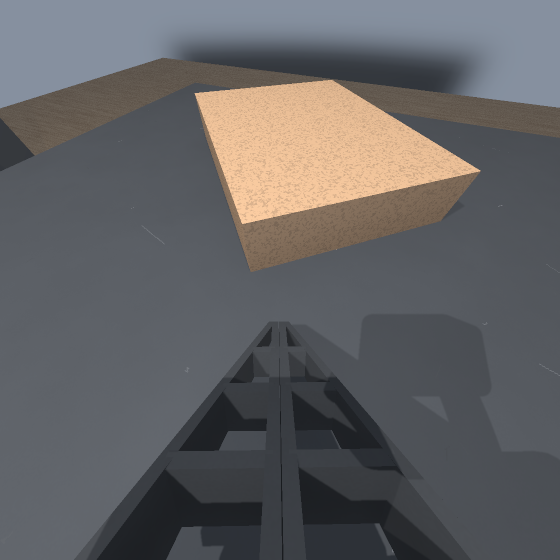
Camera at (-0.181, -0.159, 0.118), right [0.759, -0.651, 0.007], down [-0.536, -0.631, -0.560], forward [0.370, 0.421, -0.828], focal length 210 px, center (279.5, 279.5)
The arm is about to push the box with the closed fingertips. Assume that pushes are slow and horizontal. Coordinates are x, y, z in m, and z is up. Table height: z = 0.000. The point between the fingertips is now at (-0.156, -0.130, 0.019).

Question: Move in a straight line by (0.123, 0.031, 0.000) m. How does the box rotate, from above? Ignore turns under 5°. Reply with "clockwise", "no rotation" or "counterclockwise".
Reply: counterclockwise

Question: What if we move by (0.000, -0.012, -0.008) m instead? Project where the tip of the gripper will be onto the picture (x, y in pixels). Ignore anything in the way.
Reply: (294, 350)

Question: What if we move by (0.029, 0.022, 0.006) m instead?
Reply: (293, 264)

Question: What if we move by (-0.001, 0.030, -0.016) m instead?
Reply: (246, 302)

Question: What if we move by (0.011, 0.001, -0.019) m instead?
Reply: (290, 326)
